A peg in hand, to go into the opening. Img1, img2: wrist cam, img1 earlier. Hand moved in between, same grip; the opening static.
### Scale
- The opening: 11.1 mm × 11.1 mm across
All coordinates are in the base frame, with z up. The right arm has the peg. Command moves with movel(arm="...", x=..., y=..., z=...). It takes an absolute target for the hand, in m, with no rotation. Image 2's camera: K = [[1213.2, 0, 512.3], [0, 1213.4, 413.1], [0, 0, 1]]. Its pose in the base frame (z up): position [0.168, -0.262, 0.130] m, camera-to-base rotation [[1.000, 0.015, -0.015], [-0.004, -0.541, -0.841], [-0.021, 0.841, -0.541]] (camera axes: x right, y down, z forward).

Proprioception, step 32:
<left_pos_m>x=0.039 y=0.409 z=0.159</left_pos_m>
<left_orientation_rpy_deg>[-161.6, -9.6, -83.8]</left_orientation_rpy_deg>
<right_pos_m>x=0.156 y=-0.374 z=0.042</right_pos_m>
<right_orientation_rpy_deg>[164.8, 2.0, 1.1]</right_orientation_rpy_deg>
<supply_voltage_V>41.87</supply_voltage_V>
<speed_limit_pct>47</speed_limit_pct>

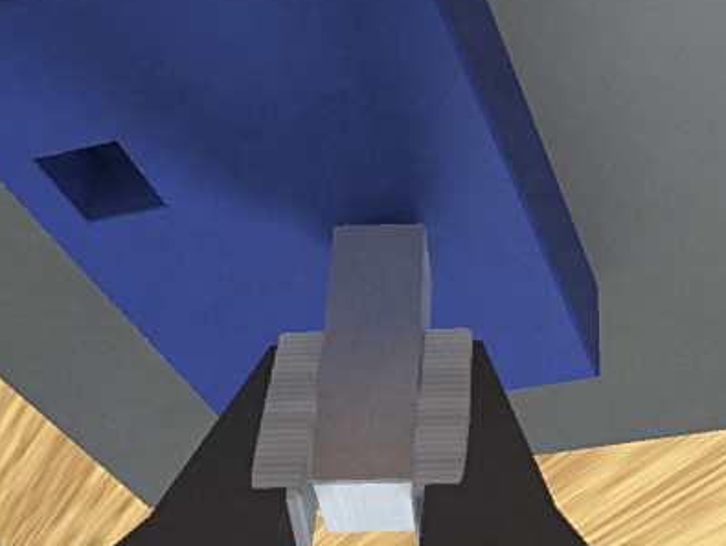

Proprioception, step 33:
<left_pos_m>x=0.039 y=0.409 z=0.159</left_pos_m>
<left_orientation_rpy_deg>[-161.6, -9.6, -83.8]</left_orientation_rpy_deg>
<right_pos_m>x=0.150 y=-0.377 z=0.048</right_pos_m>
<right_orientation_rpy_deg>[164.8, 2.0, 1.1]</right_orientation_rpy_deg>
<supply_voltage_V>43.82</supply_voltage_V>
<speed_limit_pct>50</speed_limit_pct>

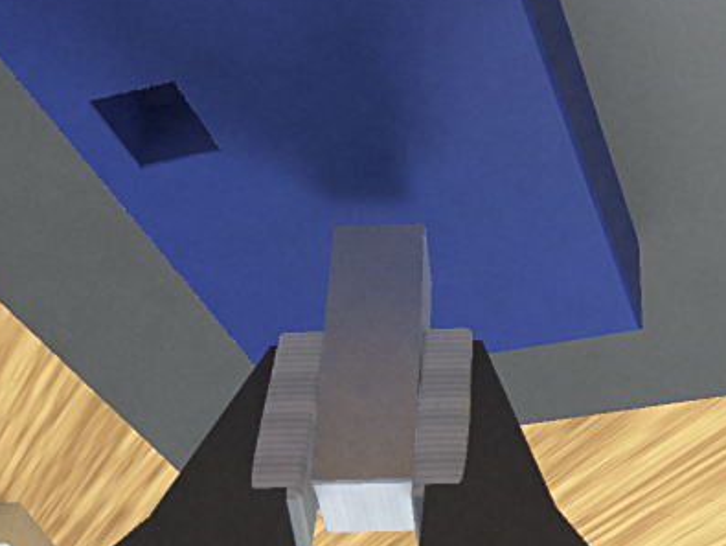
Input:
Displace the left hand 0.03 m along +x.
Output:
movel(arm="left", x=0.069, y=0.409, z=0.159)
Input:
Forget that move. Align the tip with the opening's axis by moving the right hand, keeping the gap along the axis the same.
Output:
movel(arm="right", x=0.123, y=-0.365, z=0.048)
